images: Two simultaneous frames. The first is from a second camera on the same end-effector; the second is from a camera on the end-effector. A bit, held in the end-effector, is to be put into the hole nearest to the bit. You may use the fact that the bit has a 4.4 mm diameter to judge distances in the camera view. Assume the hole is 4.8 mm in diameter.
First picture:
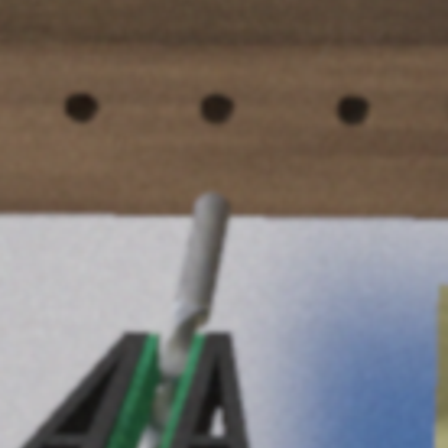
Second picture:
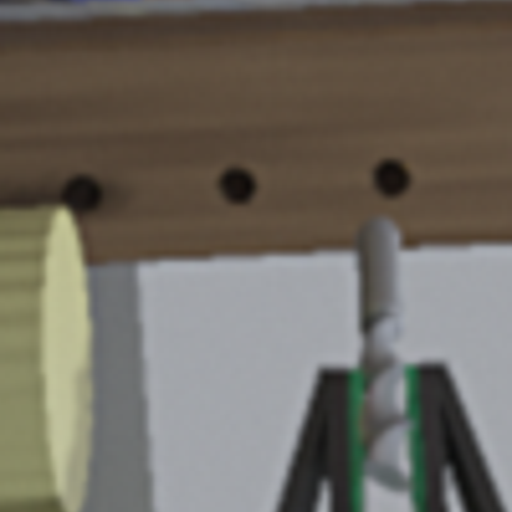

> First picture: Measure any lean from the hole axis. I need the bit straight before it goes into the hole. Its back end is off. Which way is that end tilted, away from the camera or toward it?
Toward the camera.
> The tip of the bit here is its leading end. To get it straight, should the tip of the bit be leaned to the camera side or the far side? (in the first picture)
Lean it 4° to the camera side.
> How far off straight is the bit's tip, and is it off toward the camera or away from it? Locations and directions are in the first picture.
4°, away from the camera
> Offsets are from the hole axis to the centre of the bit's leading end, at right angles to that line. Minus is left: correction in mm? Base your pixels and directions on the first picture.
-2.2 mm
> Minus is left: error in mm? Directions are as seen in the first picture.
2.2 mm
